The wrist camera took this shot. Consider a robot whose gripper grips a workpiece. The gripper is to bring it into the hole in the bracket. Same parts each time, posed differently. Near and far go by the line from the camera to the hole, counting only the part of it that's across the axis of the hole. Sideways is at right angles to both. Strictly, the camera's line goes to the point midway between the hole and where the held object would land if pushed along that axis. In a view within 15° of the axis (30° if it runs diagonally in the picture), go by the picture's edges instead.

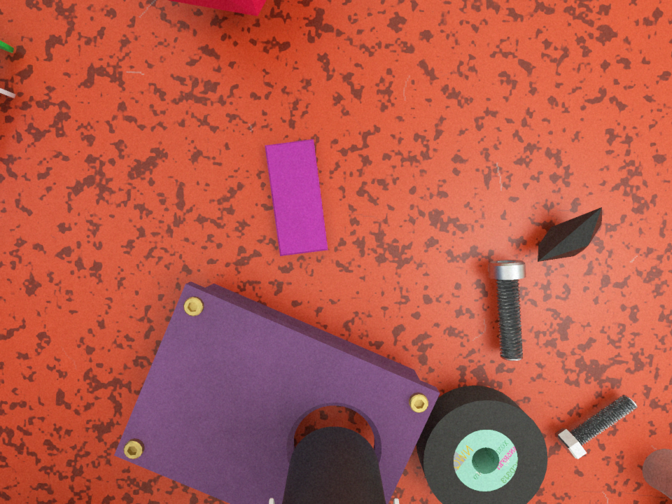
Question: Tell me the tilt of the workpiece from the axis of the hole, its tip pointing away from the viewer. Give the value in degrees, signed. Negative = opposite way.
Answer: 0
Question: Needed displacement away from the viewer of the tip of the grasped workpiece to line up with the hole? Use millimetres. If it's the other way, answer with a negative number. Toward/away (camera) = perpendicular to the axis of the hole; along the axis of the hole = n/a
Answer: 0.0
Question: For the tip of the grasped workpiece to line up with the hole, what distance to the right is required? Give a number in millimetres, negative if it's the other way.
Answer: 0.0
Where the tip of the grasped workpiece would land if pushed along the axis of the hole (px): [334, 448]

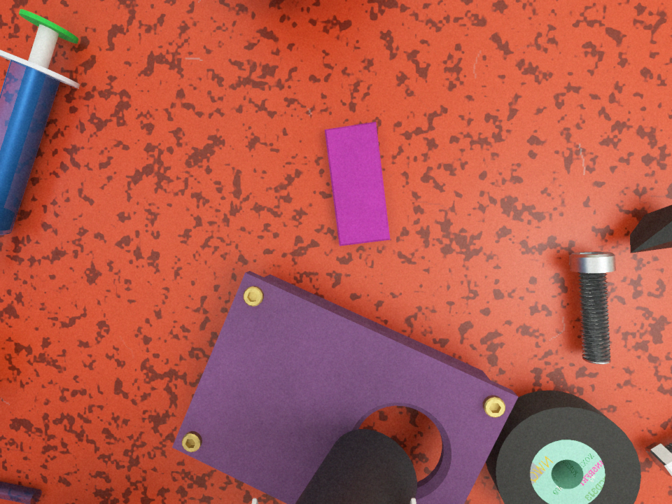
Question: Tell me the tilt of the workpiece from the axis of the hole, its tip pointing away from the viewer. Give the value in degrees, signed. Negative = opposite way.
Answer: +2
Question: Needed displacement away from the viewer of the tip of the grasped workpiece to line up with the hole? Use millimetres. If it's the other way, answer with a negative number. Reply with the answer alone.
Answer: -3.8
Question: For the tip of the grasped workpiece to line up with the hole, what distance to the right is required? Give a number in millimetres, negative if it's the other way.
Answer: +9.1
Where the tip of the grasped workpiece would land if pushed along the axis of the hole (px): [370, 465]

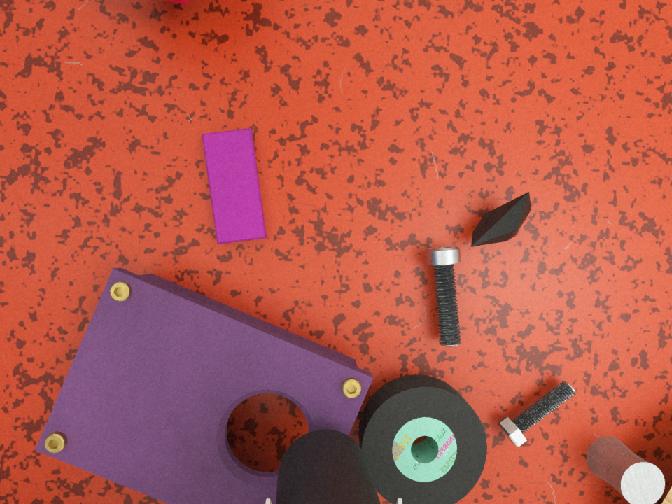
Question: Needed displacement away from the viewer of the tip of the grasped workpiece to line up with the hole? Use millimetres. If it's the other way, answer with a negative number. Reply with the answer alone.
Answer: -4.3
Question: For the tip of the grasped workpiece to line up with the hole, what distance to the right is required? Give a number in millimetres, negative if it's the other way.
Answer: -19.4
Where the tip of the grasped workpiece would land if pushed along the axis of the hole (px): [323, 458]

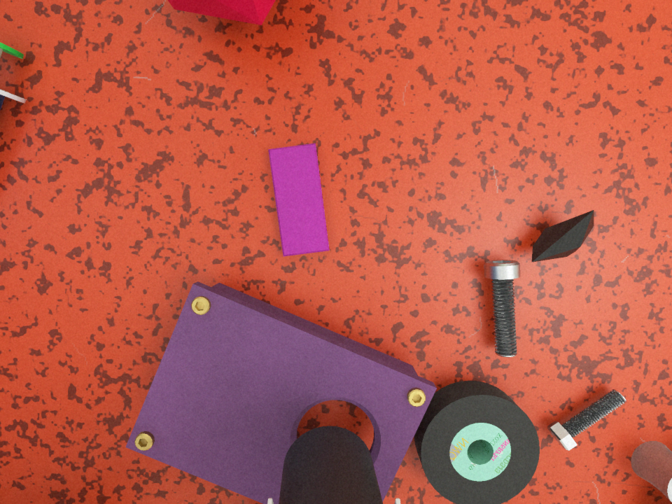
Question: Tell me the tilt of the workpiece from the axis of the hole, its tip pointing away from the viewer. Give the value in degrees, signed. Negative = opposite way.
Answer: 0
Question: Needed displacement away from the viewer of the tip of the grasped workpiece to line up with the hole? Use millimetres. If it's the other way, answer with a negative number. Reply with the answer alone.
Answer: +1.3
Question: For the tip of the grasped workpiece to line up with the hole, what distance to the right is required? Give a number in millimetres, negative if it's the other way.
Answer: +2.3
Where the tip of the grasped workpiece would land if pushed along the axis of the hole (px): [328, 437]

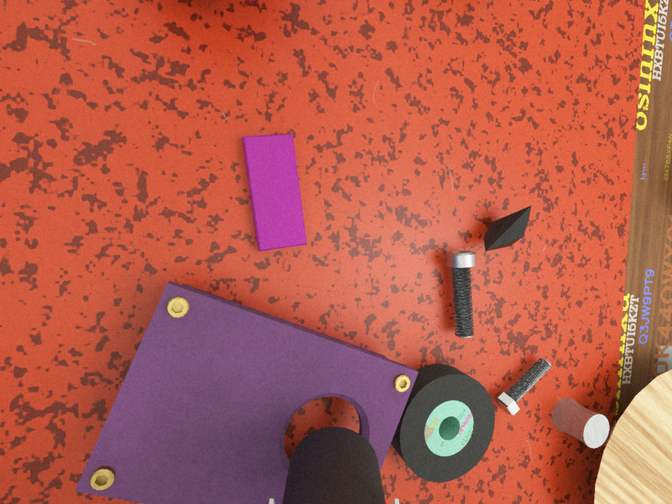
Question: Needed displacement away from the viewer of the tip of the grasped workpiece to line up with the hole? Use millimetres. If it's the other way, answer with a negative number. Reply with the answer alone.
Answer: -1.6
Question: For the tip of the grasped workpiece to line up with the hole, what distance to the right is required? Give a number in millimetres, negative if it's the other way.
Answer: +2.0
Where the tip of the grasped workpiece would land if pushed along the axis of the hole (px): [322, 446]

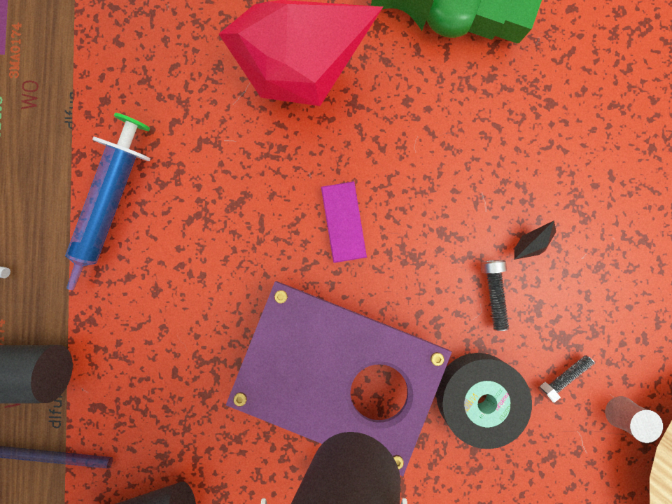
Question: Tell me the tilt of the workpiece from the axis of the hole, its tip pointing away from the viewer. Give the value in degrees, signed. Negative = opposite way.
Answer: +3
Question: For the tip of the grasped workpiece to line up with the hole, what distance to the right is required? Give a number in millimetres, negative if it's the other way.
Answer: +15.1
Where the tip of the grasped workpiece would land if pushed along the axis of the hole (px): [347, 396]

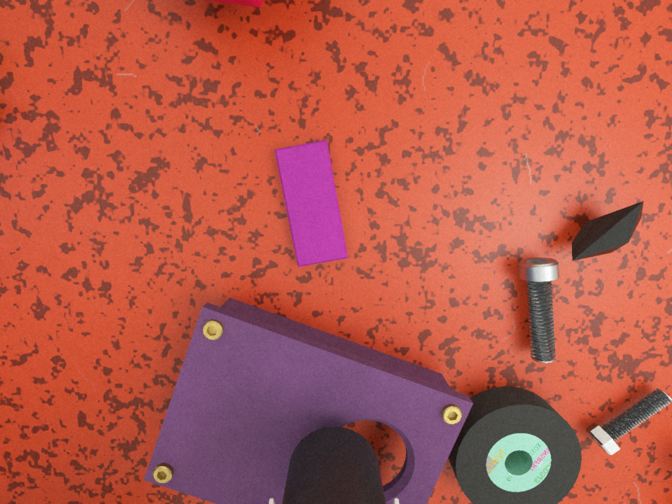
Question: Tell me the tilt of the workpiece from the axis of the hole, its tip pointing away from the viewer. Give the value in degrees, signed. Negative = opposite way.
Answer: +5
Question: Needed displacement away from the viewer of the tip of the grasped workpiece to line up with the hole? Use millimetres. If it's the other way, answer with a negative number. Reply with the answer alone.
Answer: +4.6
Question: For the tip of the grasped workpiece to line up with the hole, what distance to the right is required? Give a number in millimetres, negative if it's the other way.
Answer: +10.4
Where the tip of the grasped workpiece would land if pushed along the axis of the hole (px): [333, 452]

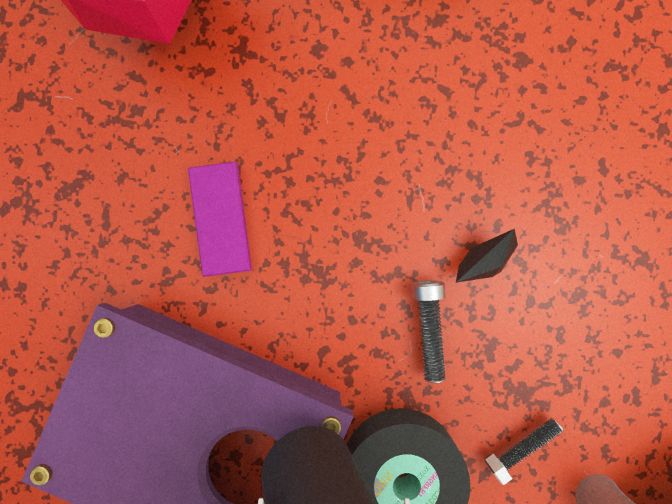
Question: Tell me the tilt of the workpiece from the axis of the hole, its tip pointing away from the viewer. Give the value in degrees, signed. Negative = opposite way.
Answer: -1
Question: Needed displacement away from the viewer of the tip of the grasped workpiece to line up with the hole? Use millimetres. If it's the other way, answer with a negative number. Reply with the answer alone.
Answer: +12.0
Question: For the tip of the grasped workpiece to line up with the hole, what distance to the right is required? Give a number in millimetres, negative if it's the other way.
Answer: -18.2
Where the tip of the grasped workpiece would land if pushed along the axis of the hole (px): [309, 453]
